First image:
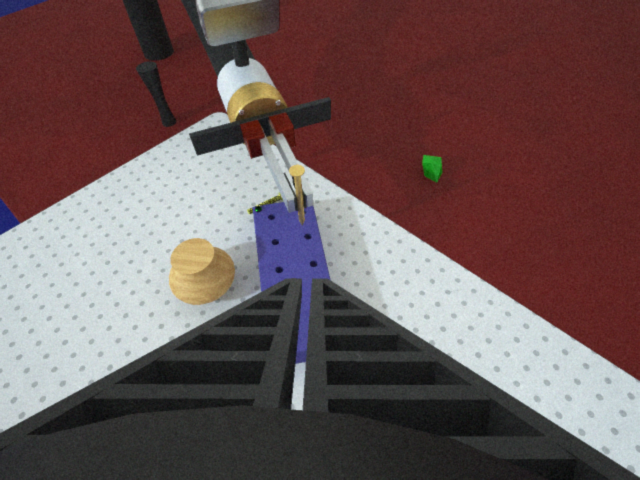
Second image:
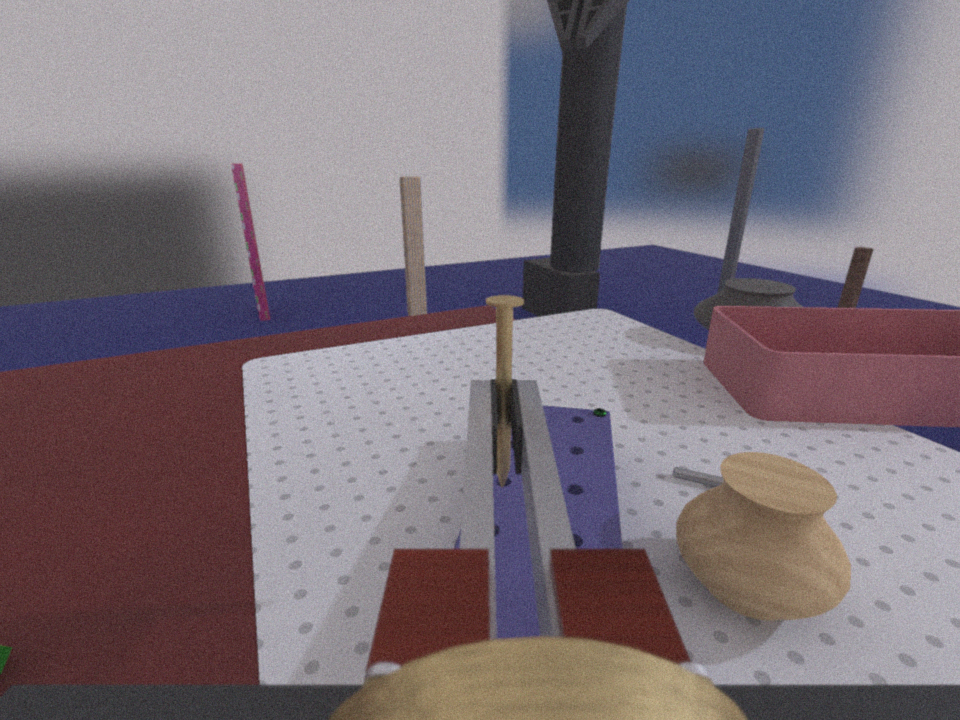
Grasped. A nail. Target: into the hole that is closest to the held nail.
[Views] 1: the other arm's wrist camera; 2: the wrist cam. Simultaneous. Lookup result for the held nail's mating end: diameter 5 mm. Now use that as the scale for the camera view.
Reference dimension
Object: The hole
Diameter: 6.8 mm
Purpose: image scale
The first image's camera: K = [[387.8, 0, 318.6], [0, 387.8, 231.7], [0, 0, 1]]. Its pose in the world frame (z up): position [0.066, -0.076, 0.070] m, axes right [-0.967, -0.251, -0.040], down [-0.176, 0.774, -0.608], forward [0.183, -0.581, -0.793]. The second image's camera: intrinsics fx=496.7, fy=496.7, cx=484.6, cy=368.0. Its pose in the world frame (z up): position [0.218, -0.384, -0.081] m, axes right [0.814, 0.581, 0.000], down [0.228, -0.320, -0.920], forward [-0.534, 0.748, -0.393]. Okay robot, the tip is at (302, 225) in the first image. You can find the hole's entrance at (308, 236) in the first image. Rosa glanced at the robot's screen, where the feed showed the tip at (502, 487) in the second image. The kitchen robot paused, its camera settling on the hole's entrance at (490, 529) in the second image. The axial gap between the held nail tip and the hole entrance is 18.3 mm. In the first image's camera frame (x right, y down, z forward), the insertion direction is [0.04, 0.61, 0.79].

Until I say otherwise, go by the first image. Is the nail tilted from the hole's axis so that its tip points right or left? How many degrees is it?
Left, 1 degree
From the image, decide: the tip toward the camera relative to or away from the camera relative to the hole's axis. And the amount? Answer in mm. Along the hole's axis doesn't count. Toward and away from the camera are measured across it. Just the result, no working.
Toward, 1.2 mm
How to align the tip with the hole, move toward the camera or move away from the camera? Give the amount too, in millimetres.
Away, 1.2 mm
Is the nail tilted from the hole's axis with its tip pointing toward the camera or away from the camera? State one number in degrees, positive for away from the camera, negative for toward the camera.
2
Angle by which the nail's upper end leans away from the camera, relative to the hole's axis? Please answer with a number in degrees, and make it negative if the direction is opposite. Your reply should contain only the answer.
-2
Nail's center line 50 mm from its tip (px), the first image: (298, 184)
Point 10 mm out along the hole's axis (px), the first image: (307, 229)
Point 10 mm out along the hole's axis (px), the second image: (490, 507)
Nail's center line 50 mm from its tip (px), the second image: (504, 348)
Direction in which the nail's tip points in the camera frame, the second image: [0.00, 0.93, 0.36]
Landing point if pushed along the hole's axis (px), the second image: (501, 529)
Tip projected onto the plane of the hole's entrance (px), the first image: (303, 238)
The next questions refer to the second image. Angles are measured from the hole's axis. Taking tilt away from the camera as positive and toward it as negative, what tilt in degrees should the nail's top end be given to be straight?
-2°
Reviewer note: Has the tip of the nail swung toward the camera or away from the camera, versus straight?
The tip has swung 2° toward the camera.
